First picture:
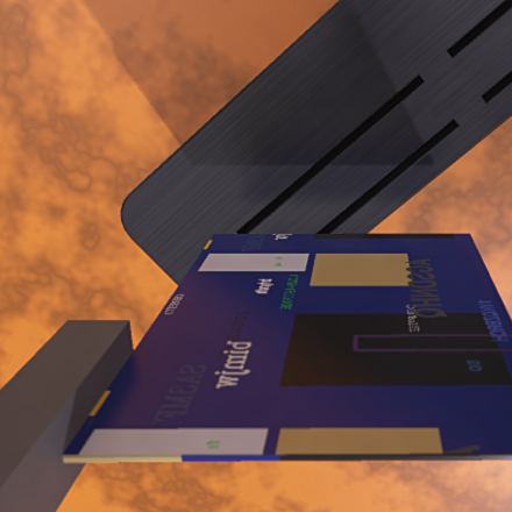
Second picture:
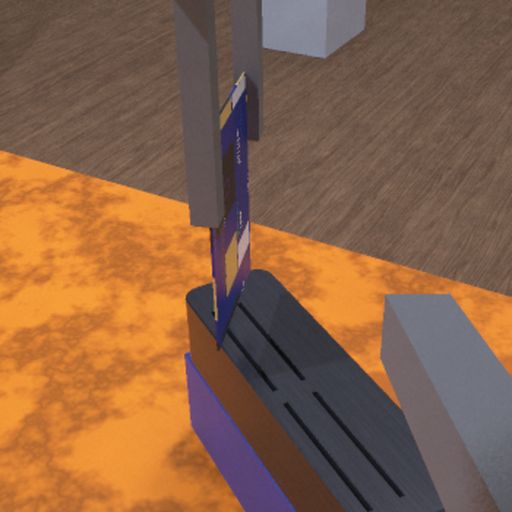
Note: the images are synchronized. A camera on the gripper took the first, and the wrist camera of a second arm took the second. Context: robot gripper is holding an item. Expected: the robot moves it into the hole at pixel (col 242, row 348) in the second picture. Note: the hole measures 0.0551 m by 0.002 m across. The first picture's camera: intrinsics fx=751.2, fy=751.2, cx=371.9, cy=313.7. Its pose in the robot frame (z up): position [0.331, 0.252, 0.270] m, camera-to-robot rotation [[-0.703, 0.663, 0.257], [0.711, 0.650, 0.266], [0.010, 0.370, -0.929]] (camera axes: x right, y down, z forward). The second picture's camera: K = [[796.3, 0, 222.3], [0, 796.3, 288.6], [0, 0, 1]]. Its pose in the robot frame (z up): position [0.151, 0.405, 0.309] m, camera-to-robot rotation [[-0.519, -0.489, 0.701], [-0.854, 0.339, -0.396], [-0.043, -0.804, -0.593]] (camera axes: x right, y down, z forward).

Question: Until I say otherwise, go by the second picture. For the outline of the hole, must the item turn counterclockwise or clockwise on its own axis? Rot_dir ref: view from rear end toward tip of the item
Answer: Counterclockwise
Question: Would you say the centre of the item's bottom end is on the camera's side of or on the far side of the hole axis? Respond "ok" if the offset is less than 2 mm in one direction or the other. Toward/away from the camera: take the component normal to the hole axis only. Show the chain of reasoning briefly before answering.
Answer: The second picture: tip at (235, 307), hole at (242, 348)
The first picture: tip at (342, 235), hole at (362, 200)
Let g be the gap along the axis, d the offset away from the second picture's camera, and s the offset to the right in the second picture
s ≈ -2.2 mm
In the second picture it looks 16.4 mm out along the axis: 0.76 g + 0.65 d = 16.4
In the first picture it looks -4.1 mm across the axis (right is positive): -0.96 d - 0.27 s = -4.1
Solving: g = 17.4 mm, d = 4.9 mm
Final answer: Far side
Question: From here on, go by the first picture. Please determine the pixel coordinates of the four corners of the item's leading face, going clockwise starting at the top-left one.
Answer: (220, 233), (463, 233), (463, 237), (221, 237)
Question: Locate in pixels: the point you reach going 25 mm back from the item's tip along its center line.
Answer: (338, 273)
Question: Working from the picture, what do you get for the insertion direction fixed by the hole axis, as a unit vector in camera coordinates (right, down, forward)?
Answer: [-0.01, -0.37, 0.93]
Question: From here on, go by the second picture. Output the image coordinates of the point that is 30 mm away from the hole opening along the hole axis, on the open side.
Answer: (240, 288)
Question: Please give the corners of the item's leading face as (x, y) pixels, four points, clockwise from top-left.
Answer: (248, 270), (250, 270), (220, 349), (218, 348)
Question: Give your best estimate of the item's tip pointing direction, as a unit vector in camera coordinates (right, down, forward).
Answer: [0.04, 0.80, 0.59]
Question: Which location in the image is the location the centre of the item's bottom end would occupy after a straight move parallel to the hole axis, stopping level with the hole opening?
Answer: (236, 340)
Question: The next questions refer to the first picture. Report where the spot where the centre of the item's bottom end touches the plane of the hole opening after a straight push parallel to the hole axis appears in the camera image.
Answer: (344, 215)
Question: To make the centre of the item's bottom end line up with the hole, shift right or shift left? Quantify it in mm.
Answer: 4.2 mm right
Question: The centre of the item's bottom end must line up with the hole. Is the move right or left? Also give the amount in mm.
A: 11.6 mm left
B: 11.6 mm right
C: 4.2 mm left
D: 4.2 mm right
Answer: D
